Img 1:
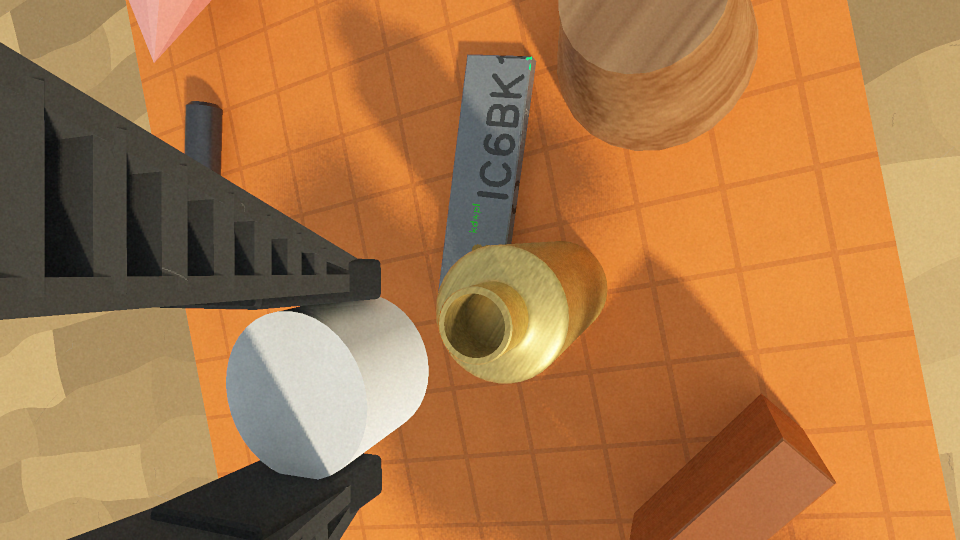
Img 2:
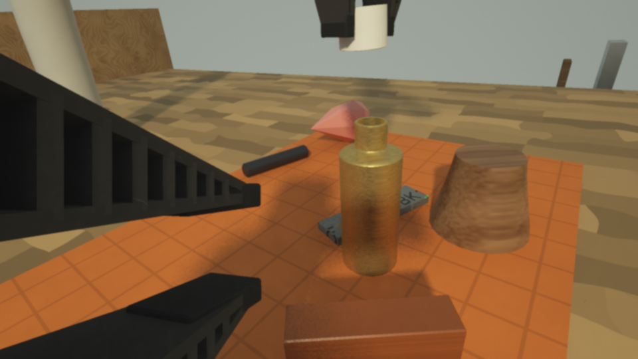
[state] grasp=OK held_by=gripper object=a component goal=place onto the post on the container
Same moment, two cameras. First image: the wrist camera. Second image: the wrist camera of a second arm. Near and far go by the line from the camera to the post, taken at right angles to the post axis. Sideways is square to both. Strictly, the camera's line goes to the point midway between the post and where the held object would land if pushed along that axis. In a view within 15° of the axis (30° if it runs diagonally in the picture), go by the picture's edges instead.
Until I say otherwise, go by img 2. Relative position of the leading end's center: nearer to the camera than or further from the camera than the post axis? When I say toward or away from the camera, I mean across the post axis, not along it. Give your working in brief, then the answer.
Img 2: leading end at x=362, y=47, post at x=371, y=121
Img 1: leading end at x=365, y=362, post at x=473, y=325
Let g be the gap along the axis, d the offset away from img 2's camera, and s the offset to the right in img 2
s ≈ -4.8 mm
In img 2 it looks 38.9 mm out along the axis: 0.96 g + 0.29 d = 38.9
In img 1 it looks -1.8 mm across the axis (down is positive): -0.96 d - 0.27 s = -1.8
Solving: g = 39.5 mm, d = 3.2 mm
Answer: further

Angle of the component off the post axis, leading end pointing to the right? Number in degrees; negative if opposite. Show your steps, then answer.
Leading end at x=362, y=47
10 mm back along its center line: x=362, y=27
If it were straight, that would be at x=363, y=27
The difference has a component of 0.6 px to the left
At about 1.93 px/mm, that's 0.6 / 1.93 = 0.3 mm
Its tail end leans asin(0.3 / 10) = 2° that way, so its leading end points to the right
Answer: +2

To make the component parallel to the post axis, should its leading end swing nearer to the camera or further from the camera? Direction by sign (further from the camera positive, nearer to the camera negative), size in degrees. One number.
-1

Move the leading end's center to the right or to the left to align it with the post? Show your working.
Leading end at x=362, y=47, post at x=371, y=121
Gap along the axis ≈ 39.7 mm
Pushed straight on, it lands at x=362, y=119
Its miss has a component of 8.3 px to the left
Scale that way ≈ 1.72 px/mm
Offset = 8.3 / 1.72 = 4.8 mm
Answer: right

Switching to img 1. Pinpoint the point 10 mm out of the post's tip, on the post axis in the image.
x=458, y=332

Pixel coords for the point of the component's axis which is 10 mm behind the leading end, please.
x=332, y=378

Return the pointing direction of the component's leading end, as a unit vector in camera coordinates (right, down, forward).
[0.35, -0.10, 0.93]

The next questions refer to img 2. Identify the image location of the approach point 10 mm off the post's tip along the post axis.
x=371, y=104

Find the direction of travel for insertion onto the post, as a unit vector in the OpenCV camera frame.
[0.06, 0.89, 0.45]

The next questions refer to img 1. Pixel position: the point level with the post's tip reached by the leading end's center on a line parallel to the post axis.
x=452, y=327

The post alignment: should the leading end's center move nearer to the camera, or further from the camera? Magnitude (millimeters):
5.5 mm nearer

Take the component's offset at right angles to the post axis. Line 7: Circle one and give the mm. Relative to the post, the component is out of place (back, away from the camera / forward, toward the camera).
Back, away from the camera, 5.5 mm
